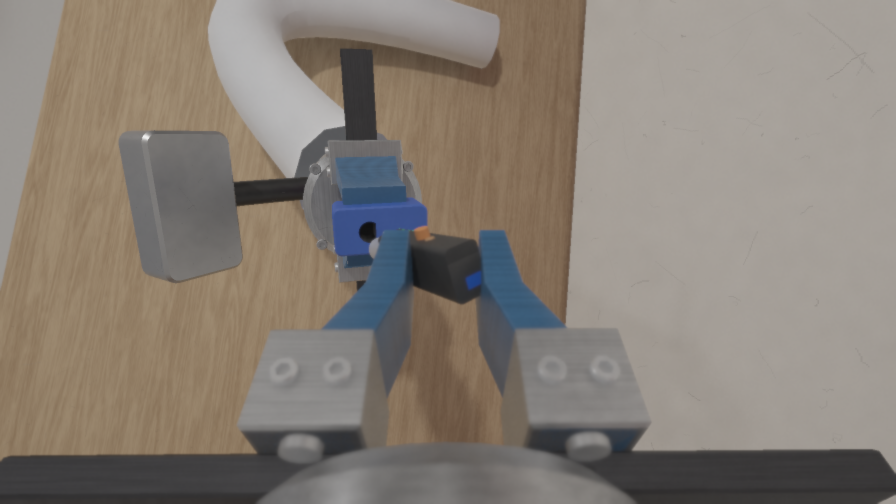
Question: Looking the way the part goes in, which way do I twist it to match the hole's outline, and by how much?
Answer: Clockwise, 13°

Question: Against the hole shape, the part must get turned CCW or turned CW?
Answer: CW

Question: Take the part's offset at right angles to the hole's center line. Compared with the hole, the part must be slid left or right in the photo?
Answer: Left

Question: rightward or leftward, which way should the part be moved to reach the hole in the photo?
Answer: leftward

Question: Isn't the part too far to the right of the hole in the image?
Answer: Yes

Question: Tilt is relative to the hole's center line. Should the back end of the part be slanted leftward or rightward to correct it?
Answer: It should be slanted leftward.

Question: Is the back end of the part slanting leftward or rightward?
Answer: It slants rightward.

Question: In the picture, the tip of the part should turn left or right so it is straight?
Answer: right

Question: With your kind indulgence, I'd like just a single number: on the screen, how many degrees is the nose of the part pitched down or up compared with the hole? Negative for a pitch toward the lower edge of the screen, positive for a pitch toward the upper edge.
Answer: -6°

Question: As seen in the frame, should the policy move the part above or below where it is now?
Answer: Above
